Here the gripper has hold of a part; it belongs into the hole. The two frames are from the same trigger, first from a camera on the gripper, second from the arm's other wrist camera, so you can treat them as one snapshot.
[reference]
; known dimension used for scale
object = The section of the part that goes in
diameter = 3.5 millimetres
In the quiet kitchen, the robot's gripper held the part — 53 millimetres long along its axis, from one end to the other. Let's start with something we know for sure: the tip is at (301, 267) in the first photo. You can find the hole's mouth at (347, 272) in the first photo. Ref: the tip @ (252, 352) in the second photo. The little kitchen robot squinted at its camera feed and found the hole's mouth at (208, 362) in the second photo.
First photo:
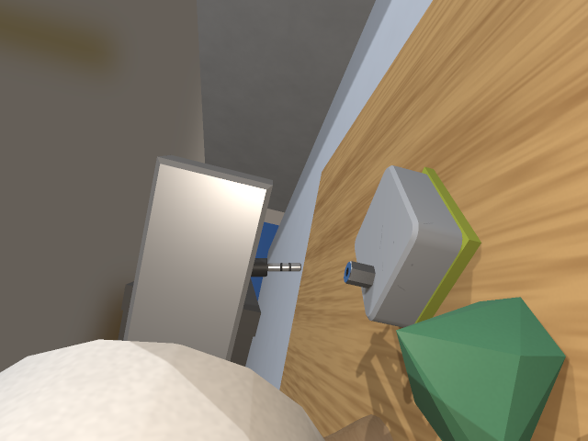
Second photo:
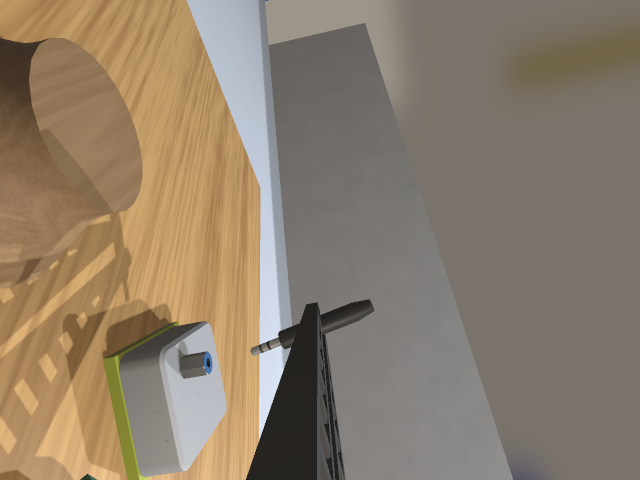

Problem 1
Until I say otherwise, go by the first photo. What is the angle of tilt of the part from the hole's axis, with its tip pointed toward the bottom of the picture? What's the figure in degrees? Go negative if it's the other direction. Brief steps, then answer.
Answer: Tip at (301, 267)
10 mm back along its center line: (276, 267)
If it were straight, that would be at (277, 261)
The difference has a component of 5.5 px toward the bottom of the picture
At about 2.46 px/mm, that's 5.5 / 2.46 = 2.2 mm
Its rear end leans asin(2.2 / 10) = 13° that way, so its tip points toward the top of the picture
Answer: -13
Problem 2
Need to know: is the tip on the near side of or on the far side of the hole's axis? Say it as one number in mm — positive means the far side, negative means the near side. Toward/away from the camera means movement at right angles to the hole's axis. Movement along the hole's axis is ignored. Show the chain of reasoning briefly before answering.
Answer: The first photo: tip at (301, 267), hole at (347, 272)
The second photo: tip at (252, 352), hole at (208, 362)
Let g be the gap along the axis, d the offset away from the first photo's camera, and s the offset downward in the first photo
s ≈ 2.3 mm
In the first photo it looks 18.8 mm out along the axis: 0.96 g + 0.27 d = 18.8
In the second photo it looks -1.2 mm across the axis (down is positive): -0.8 d - 0.6 s = -1.2
Solving: g = 19.6 mm, d = -0.2 mm
Answer: -0.2
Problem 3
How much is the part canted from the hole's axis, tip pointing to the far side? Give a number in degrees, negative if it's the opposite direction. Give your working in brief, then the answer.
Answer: If it were straight, the part would be seen about 81° from end-on
It's seen about 85° from end-on
Its rear end leans 85 - 81 = 4° to the far side, so its tip points to the near side
Answer: -4
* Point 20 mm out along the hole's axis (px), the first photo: (301, 261)
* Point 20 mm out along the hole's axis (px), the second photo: (254, 354)
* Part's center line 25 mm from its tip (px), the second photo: (307, 330)
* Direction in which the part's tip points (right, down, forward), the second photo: [-0.91, 0.39, 0.17]
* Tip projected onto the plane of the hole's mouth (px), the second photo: (206, 360)
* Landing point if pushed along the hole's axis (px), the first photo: (346, 277)
